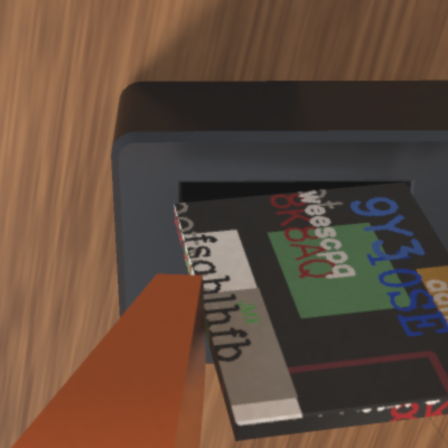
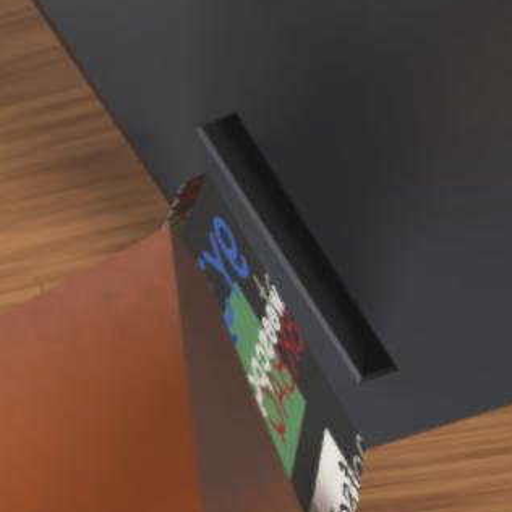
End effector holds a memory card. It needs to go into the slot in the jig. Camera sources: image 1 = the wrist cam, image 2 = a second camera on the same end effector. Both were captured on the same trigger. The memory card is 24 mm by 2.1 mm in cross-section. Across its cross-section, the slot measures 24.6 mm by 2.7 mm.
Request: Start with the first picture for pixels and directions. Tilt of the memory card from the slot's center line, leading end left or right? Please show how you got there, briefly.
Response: Leading end at (290, 200)
30 mm back along its center line: (377, 397)
If it were straight, that would be at (318, 376)
The difference has a component of 55.1 px right
At about 12.62 px/mm, that's 55.1 / 12.62 = 4.4 mm
Its back end leans asin(4.4 / 30) = 8° that way, so its leading end points left
Answer: Left
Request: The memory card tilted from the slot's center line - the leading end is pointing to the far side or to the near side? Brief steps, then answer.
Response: If it were straight, the memory card would be seen about 28° from end-on
It's seen about 35° from end-on
Its back end leans 35 - 28 = 7° to the far side, so its leading end points to the near side
Answer: Near side
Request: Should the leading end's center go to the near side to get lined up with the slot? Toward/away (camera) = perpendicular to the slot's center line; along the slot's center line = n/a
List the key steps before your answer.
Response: The first picture: leading end at (290, 200), slot at (296, 194)
The second picture: leading end at (276, 317), slot at (301, 254)
Let g be the gap along the axis, d the offset away from the first picture's camera, and s the offset to the right in the first picture
s ≈ -0.7 mm
In the first picture it looks 0.5 mm out along the axis: 0.46 g + 0.89 d + 0.01 s = 0.5
In the second picture it looks 4.7 mm out along the axis: 0.58 g - 0.6 d - 0.56 s = 4.7
Solving: g = 5.2 mm, d = -2.1 mm
Answer: No
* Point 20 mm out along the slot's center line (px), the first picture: (313, 293)
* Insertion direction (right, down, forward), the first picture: [-0.01, -0.54, 0.84]
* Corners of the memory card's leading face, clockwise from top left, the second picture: (182, 182), (208, 169), (365, 444), (339, 453)
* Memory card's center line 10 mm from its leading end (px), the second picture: (259, 383)
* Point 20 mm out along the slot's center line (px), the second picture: (269, 433)
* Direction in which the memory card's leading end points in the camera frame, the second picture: [0.25, -0.50, 0.83]
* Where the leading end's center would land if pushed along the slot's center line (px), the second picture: (284, 274)
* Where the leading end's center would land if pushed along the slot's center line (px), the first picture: (286, 177)
